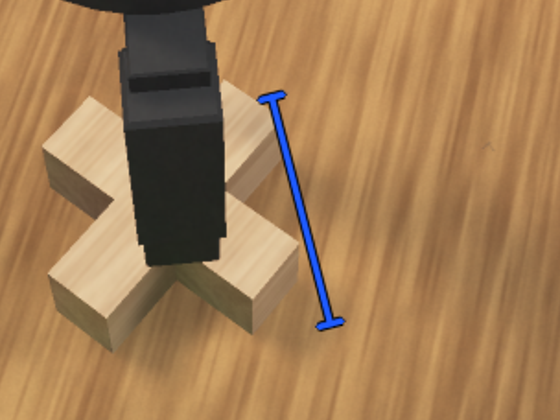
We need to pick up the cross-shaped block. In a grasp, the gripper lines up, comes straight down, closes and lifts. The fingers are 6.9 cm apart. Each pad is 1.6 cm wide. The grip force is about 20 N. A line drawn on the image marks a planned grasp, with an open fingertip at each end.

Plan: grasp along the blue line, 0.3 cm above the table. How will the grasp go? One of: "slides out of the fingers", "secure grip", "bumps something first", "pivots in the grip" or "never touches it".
slides out of the fingers
